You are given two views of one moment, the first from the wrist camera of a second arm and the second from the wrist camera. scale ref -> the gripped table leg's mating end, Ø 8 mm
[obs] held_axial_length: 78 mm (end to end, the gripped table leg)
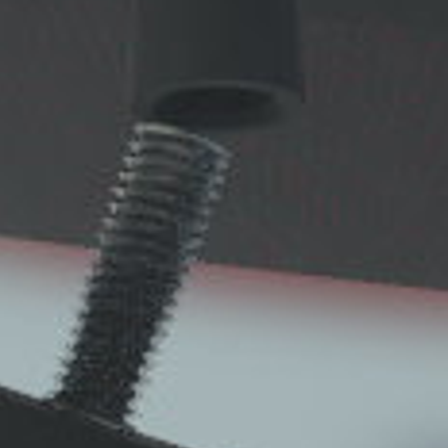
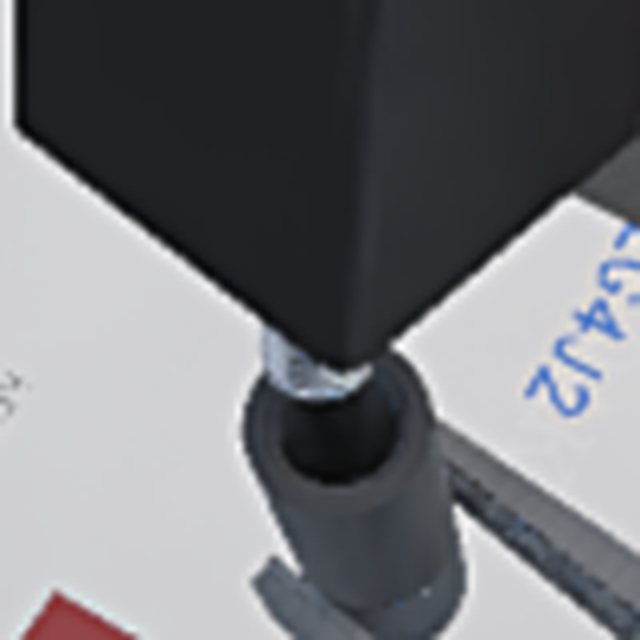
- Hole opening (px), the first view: [217, 108]
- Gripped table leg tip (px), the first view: [183, 138]
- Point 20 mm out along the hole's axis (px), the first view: [218, 372]
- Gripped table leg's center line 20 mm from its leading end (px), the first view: [100, 381]
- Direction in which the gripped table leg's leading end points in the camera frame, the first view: [0.32, -0.92, 0.24]
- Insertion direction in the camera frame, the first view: [0.01, -0.94, 0.33]
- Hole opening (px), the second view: [337, 423]
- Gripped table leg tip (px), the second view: [316, 355]
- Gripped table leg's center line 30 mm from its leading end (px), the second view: [335, 36]
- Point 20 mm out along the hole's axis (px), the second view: [298, 309]
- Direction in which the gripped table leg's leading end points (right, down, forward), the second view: [0.01, 0.69, 0.72]
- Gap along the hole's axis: 1.3 mm
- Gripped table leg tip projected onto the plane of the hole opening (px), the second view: [318, 362]
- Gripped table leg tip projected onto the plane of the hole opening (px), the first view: [183, 123]
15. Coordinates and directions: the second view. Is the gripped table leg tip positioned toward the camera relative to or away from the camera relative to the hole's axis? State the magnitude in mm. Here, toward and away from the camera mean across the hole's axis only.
Away, 4.7 mm
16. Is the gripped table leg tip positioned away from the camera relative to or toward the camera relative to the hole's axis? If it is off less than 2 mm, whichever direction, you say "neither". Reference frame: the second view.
Away
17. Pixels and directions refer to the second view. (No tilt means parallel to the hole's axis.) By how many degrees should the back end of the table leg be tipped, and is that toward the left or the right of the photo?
13.4°, toward the left.
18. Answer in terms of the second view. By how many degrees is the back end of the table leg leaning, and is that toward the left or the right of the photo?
13.4°, toward the right.
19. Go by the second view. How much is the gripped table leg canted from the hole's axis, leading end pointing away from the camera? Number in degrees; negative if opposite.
-13.1
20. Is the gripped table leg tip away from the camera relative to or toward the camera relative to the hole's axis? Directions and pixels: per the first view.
Away
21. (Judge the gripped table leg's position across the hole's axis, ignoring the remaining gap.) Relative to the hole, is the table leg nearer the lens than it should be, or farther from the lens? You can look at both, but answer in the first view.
Farther
